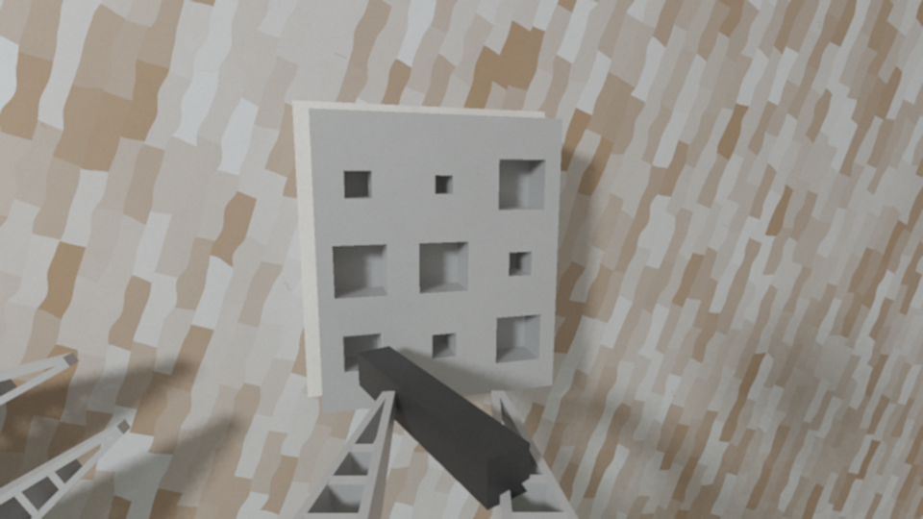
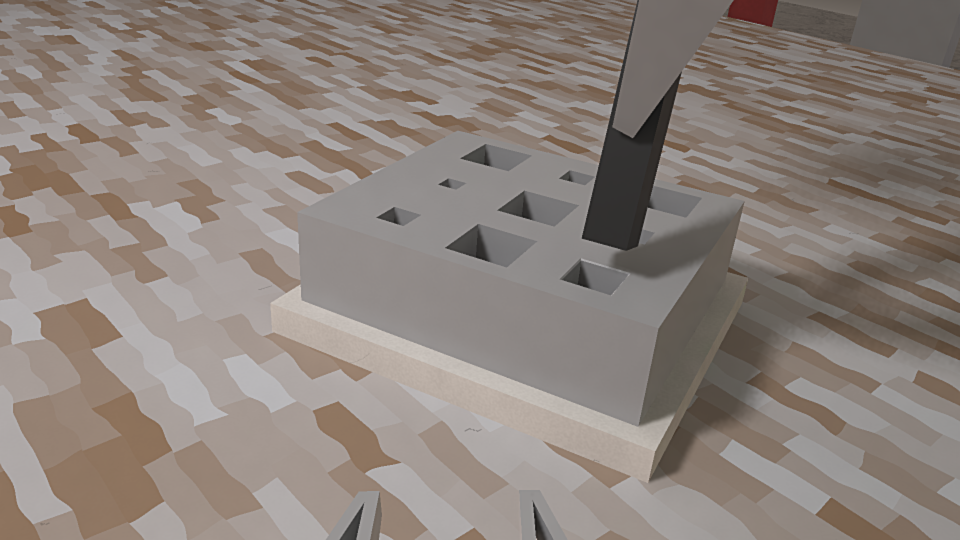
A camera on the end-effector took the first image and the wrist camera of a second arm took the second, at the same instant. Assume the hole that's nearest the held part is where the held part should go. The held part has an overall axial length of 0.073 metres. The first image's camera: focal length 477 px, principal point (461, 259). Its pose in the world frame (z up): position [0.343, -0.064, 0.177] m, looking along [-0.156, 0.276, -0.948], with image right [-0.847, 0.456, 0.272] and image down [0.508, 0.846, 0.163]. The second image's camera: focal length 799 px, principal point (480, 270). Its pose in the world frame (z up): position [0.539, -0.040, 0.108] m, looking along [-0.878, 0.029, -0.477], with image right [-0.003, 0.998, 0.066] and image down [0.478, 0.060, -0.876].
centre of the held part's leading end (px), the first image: (374, 365)
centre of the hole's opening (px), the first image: (363, 353)
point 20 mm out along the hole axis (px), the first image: (368, 375)
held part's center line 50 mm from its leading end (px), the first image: (451, 429)
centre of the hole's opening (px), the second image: (595, 276)
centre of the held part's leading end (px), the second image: (610, 242)
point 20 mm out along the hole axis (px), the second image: (606, 202)
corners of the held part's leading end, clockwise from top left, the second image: (581, 238), (595, 234), (638, 246), (626, 250)
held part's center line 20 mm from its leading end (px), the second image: (629, 162)
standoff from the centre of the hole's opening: 8.7 mm
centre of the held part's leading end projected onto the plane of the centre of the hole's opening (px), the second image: (605, 273)
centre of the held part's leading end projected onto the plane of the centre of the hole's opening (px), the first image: (371, 356)

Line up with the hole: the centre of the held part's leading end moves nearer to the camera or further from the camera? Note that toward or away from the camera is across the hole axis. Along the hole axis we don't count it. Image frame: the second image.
nearer

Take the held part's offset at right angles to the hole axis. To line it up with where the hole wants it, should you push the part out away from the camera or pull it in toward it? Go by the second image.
Pull in

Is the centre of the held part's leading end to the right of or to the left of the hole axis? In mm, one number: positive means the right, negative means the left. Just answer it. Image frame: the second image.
2.3

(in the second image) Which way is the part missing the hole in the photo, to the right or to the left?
It's missing it to the right.

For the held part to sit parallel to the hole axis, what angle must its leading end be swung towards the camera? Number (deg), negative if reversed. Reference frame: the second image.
-16

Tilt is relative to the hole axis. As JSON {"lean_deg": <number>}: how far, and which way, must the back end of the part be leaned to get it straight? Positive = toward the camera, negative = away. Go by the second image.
{"lean_deg": 16}

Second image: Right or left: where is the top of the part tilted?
right

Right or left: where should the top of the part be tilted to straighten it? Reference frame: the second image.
left
